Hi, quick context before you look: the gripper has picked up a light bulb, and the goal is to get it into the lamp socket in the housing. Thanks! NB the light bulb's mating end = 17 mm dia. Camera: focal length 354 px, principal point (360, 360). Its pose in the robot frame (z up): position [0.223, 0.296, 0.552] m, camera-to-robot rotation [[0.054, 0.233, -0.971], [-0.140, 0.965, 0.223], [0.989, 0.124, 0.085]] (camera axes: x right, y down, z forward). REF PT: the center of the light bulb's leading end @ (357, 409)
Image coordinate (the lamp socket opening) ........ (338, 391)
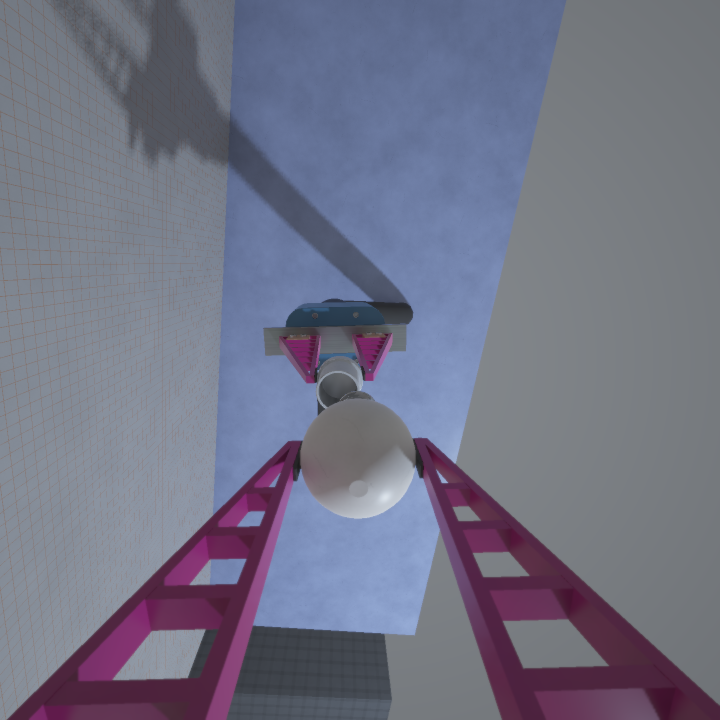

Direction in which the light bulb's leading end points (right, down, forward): [-0.01, -0.23, 0.97]
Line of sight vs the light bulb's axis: 21.3 deg
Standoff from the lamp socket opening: 0.0257 m
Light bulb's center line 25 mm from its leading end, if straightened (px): (357, 437)
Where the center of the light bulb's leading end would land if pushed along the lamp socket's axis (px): (356, 389)
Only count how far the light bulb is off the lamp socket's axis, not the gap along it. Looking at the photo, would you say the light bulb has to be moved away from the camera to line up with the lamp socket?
Yes
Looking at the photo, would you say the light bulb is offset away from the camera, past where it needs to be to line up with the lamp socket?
No
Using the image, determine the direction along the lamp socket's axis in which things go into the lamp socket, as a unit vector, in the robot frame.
[-1.00, 0.00, 0.04]
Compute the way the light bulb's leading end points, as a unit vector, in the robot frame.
[-1.00, 0.00, 0.04]
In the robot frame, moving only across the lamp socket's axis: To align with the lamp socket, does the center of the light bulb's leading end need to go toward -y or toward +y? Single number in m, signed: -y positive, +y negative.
-0.0021
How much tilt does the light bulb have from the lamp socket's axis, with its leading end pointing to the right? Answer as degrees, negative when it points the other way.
-0.2
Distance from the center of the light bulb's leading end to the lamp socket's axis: 0.0089 m
